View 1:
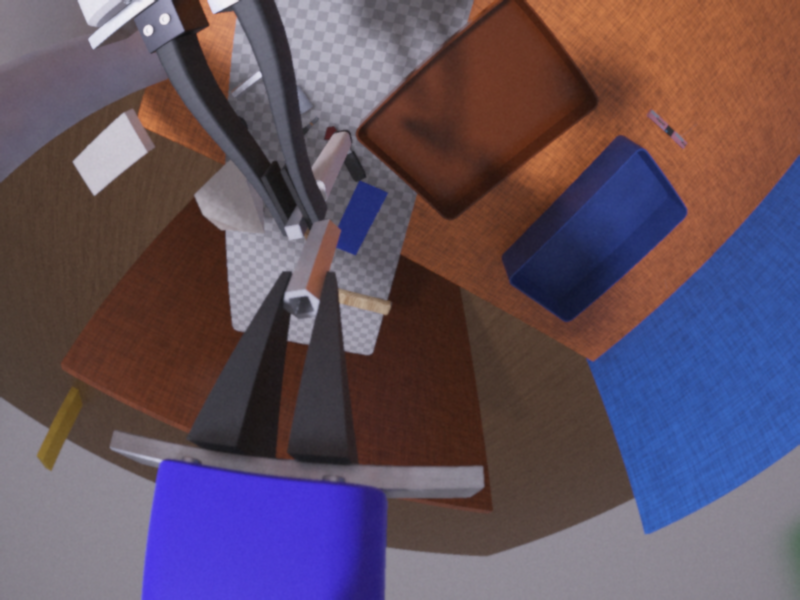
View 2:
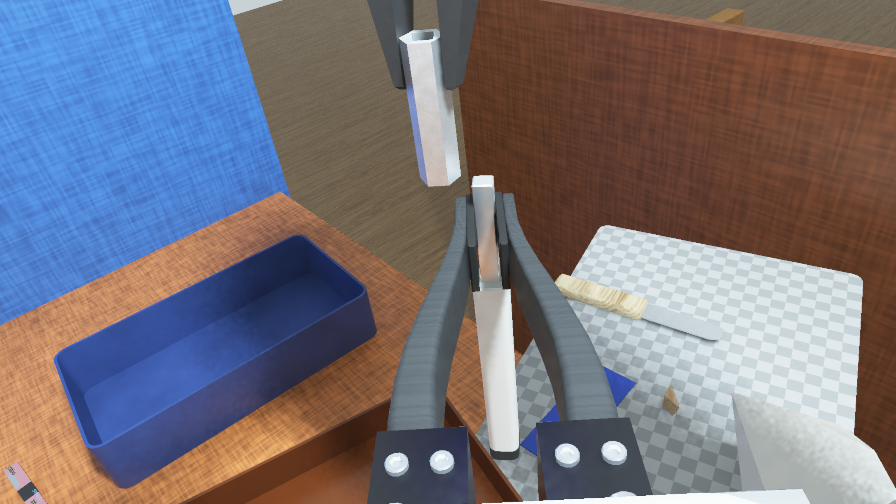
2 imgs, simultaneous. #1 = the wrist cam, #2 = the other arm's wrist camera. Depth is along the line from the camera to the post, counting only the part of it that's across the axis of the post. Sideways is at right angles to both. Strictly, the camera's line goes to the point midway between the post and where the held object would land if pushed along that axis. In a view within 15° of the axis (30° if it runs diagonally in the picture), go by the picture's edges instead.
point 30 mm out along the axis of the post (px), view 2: [474, 85]

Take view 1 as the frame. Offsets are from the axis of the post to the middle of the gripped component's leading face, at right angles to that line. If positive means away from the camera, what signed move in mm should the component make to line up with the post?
+6.2 mm

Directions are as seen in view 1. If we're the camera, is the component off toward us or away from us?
toward us
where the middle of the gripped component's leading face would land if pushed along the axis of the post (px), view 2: [440, 177]
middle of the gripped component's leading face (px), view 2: [440, 177]
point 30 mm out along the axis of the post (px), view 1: [272, 278]

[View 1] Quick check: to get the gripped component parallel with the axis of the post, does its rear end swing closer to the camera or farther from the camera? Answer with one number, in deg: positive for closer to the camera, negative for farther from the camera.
0
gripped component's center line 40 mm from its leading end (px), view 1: [304, 297]
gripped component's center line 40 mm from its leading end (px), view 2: [423, 49]

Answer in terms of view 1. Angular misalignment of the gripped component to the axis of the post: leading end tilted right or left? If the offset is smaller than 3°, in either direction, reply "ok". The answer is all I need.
ok
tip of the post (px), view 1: [293, 233]
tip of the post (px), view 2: [482, 180]
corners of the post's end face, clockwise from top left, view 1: [285, 228], [297, 226], [301, 237], [289, 239]
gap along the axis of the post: 0.2 mm
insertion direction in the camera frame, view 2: [0.11, 0.79, 0.60]
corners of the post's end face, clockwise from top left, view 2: [474, 175], [491, 175], [490, 184], [472, 185]
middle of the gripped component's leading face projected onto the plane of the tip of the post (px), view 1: [325, 232]
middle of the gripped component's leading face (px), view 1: [325, 232]

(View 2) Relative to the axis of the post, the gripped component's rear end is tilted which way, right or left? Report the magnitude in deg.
0°

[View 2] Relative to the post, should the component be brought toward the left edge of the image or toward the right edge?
It should be brought toward the right edge.

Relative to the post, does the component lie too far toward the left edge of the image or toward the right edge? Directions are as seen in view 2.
It lies too far toward the left edge.
